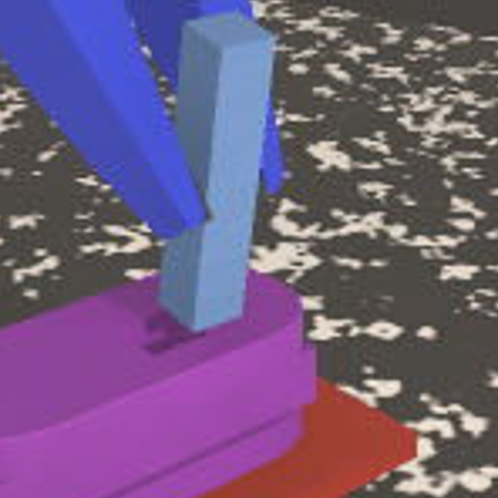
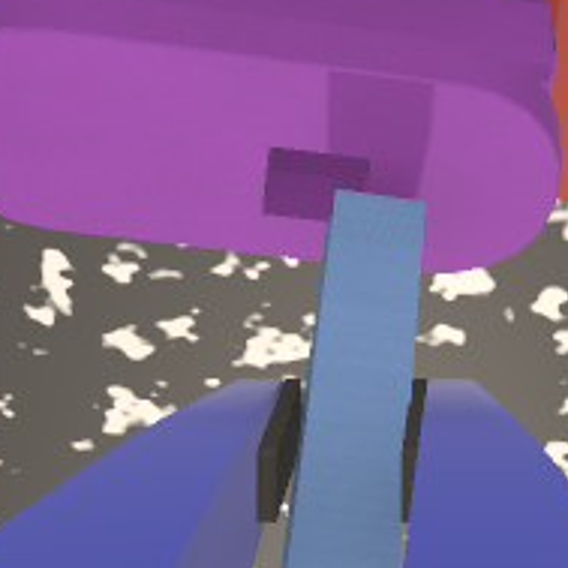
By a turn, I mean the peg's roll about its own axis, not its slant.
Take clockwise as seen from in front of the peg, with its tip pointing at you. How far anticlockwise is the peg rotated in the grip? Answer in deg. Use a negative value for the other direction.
11.8

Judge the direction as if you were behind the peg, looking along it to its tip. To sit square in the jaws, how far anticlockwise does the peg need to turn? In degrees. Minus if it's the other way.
11.8

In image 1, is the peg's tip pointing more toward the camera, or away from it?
away

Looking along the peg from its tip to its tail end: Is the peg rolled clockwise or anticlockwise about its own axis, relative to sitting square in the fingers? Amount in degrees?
11.8° anticlockwise

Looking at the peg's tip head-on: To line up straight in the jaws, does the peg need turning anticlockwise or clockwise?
clockwise
